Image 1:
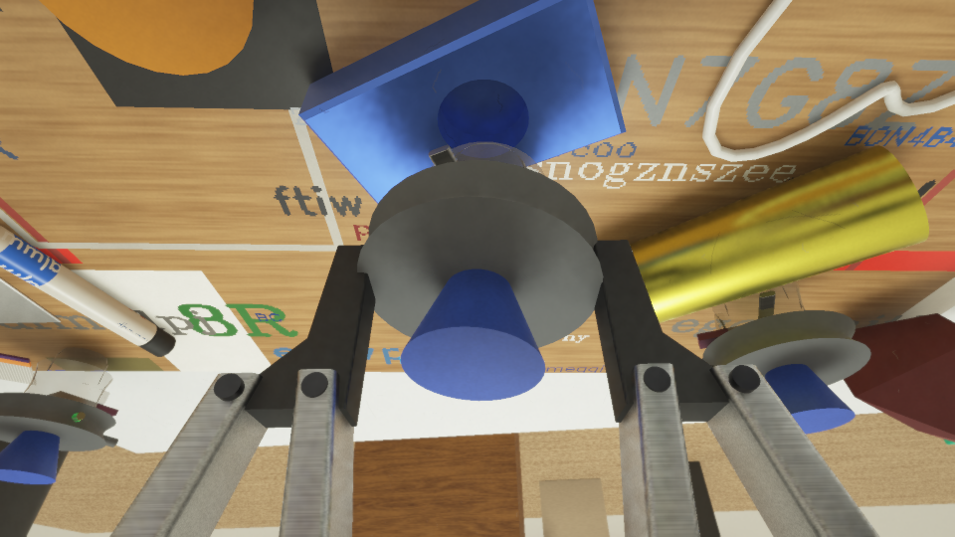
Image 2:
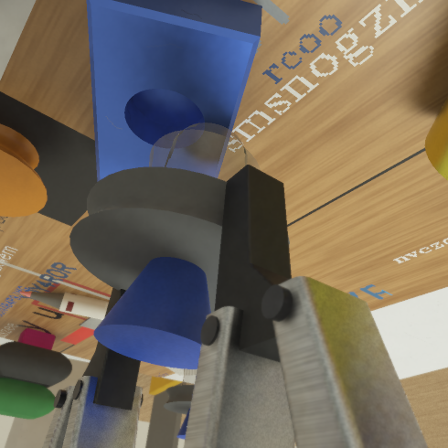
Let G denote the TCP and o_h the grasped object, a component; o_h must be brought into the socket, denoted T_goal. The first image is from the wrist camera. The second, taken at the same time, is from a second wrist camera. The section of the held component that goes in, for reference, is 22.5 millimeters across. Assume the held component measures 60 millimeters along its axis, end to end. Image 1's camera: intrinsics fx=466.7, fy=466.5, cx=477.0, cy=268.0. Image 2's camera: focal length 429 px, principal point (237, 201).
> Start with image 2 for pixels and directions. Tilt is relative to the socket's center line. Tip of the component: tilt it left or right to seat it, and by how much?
Left by 6°
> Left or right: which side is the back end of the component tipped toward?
Left
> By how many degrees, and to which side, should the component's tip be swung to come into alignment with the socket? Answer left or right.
6 degrees, left
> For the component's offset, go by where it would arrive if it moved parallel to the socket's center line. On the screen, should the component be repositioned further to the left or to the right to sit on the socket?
It should be repositioned further to the left.
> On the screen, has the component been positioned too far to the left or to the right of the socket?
It has been positioned too far to the right.
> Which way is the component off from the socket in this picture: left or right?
right
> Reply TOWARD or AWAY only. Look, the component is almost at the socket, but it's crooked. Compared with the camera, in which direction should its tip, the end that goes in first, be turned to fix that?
AWAY
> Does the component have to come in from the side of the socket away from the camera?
Yes
